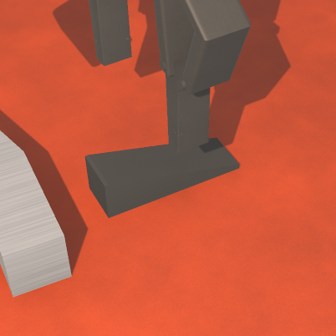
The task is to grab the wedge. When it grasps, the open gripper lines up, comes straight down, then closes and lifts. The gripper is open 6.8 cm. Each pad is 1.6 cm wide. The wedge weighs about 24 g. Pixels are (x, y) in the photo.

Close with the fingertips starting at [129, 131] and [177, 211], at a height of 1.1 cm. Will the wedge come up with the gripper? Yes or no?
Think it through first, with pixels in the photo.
Way in: clear.
The fingers overlap it by 0.7 cm from their tips.
Width at the pads: 2.6 cm
Once gripped, the pads press on it head-on.
Weight: about 24 g
Center of mass: [147, 173], 0.2 cm horizontally from the middle of where it's gripped
The pads can hold that.
Answer: Yes
